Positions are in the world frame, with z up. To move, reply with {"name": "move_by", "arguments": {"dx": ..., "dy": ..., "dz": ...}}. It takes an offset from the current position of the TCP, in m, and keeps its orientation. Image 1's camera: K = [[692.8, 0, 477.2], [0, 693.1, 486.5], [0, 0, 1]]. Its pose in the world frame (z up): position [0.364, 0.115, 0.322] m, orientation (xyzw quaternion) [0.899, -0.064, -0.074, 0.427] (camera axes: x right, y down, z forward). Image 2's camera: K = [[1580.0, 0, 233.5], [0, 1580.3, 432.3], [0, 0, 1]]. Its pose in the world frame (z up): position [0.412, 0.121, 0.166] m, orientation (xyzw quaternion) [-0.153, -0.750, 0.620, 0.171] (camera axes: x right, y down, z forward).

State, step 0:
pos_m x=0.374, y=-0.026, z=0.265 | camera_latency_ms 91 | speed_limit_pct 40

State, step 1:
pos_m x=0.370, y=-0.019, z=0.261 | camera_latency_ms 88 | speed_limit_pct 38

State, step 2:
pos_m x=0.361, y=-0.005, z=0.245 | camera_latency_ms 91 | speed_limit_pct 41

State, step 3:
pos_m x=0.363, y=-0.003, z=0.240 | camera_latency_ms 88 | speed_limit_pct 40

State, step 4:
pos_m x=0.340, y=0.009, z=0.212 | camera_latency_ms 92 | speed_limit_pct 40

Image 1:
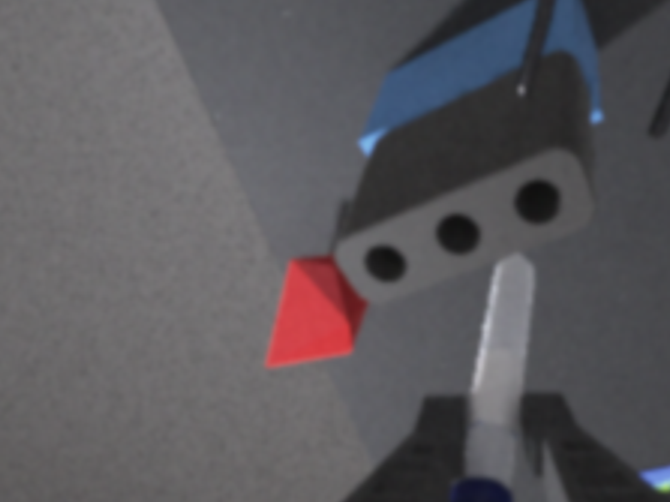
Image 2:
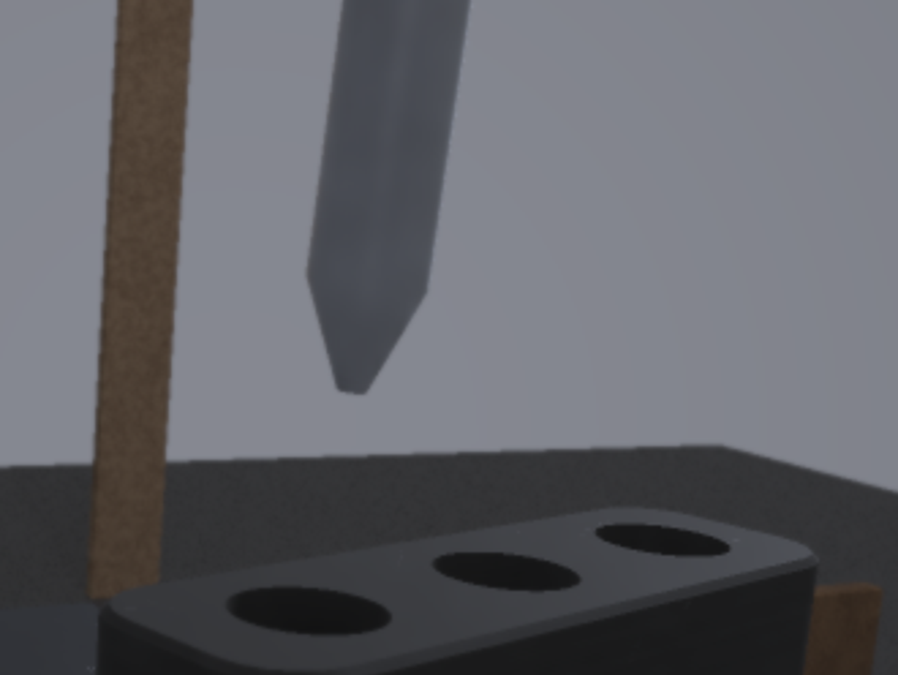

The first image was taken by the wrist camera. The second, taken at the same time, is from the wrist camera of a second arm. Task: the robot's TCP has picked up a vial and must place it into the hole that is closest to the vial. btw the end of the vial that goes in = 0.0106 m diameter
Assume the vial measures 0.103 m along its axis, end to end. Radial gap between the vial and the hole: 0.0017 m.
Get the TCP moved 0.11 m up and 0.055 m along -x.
{"name": "move_by", "arguments": {"dx": -0.055, "dy": 0.000, "dz": 0.110}}
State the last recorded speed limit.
40%
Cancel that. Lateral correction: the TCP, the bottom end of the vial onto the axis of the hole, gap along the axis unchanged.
{"name": "move_by", "arguments": {"dx": 0.006, "dy": 0.006, "dz": 0.000}}
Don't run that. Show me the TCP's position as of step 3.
x=0.363, y=-0.003, z=0.240
